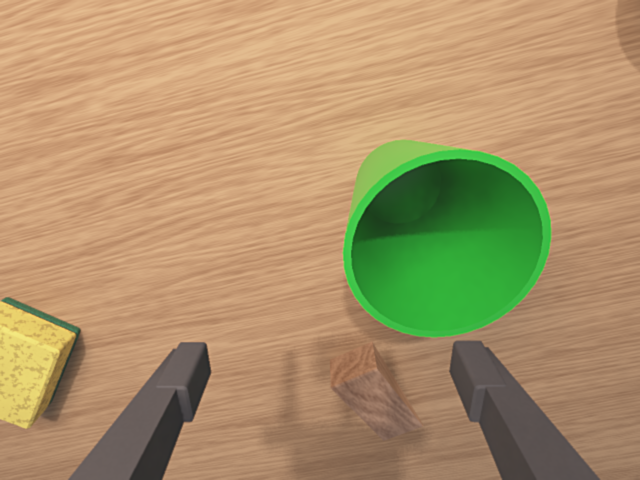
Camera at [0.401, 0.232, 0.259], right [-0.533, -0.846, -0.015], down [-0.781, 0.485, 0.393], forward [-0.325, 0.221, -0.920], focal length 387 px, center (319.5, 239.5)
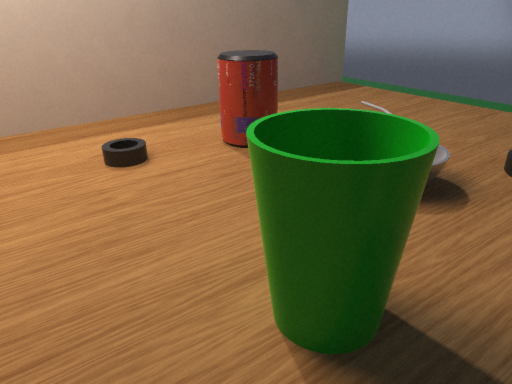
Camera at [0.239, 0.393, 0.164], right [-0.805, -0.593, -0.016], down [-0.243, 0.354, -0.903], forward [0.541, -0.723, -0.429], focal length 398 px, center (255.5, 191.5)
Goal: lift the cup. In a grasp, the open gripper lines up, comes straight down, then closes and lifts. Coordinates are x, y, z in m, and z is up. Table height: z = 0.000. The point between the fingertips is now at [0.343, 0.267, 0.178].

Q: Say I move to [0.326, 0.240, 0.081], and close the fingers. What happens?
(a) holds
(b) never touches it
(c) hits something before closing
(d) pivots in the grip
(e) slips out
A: a

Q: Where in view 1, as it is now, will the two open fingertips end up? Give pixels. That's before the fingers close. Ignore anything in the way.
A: [328, 226] and [456, 224]

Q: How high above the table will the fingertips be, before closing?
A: 0.081 m
